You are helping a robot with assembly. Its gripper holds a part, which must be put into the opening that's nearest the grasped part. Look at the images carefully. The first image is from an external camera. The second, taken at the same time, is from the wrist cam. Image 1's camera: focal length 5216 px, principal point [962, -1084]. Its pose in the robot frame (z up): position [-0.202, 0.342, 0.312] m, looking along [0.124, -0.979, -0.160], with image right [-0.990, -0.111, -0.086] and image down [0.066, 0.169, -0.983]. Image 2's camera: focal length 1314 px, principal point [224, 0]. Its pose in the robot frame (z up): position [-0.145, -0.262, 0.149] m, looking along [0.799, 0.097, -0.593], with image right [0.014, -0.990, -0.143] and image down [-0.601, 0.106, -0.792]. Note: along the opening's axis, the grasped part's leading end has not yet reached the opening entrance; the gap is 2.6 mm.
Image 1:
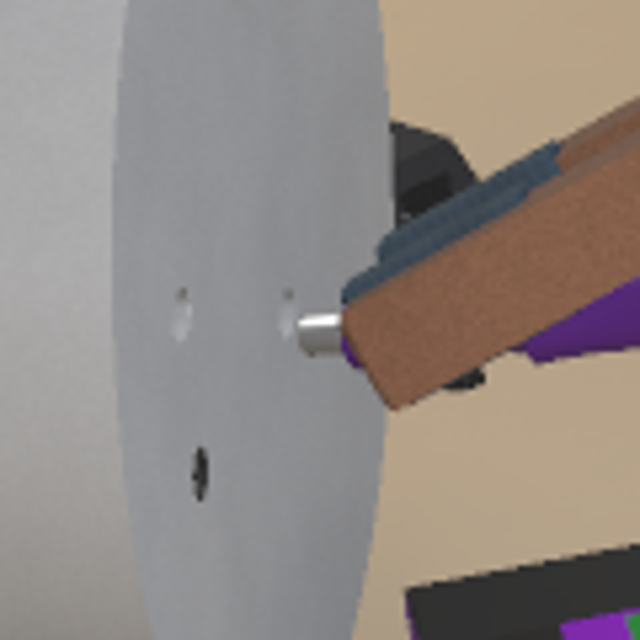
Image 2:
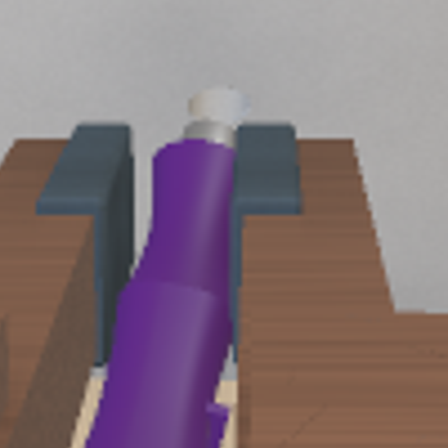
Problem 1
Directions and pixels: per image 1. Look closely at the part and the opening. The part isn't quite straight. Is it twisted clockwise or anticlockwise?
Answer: clockwise
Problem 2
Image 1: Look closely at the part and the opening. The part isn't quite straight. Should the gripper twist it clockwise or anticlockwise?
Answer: anticlockwise
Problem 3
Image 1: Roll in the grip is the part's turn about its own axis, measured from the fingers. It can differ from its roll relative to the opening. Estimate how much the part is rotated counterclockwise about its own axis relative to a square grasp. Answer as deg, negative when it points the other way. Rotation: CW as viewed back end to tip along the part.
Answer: -11
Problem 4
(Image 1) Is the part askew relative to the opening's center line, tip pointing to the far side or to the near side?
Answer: far side
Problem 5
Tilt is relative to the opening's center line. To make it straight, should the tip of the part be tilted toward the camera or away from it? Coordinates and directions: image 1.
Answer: The tip should be tilted 7° toward the camera.
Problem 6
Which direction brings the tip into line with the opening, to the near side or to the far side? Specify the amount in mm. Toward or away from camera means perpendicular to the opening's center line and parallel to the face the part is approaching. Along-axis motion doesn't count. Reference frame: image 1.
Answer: 0.1 mm to the far side
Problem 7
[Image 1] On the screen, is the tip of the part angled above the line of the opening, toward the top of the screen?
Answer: No
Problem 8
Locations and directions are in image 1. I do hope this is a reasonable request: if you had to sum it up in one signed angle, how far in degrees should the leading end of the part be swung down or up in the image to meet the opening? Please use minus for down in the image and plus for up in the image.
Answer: +3°
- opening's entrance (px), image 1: [288, 314]
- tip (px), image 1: [308, 335]
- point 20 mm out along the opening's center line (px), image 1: [447, 309]
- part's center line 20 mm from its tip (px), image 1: [462, 322]
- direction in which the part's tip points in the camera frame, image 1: [-0.96, 0.14, 0.23]
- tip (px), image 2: [212, 136]
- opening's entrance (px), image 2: [219, 106]
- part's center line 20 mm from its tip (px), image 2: [187, 255]
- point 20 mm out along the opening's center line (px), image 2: [216, 232]
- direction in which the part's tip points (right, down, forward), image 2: [0.12, -0.53, 0.84]
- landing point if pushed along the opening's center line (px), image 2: [212, 121]
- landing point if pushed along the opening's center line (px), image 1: [287, 335]
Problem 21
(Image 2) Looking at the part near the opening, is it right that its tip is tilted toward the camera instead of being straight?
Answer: No
